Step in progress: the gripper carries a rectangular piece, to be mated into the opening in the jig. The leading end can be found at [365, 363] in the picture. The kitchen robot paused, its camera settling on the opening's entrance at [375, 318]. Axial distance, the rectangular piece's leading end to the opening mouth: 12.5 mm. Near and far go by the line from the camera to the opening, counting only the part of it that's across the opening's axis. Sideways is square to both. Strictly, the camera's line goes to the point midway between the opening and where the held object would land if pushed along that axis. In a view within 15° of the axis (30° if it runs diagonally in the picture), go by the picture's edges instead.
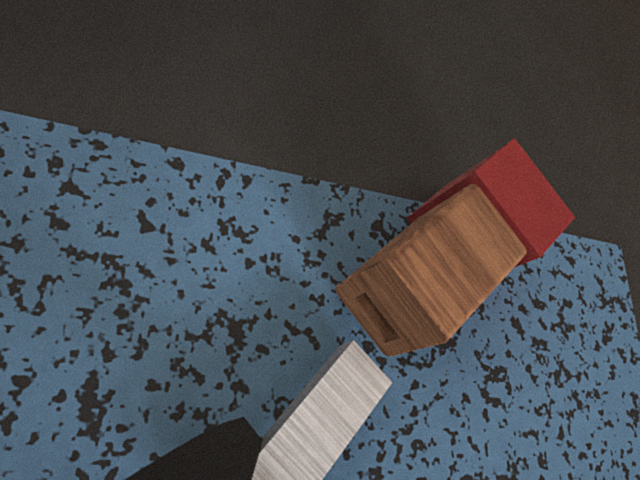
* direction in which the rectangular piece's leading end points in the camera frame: [0.59, -0.58, 0.56]

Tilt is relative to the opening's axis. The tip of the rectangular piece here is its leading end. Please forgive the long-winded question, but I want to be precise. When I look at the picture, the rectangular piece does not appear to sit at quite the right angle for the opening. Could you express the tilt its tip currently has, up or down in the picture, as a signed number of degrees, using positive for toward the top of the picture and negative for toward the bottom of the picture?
+6.0°
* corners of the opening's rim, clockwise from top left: [351, 299], [365, 292], [400, 338], [385, 342]
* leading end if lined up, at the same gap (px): [350, 341]
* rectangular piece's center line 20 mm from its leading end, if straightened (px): [323, 406]

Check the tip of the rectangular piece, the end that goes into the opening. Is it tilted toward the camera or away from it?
Away from it

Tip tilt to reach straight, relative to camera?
1.9° toward the camera.
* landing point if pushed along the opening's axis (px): [389, 339]
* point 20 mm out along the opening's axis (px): [335, 356]
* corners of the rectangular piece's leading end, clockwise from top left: [339, 345], [353, 340], [392, 382], [376, 386]

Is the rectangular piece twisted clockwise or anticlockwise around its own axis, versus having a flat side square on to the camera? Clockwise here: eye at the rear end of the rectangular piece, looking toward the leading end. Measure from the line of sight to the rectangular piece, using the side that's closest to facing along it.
clockwise
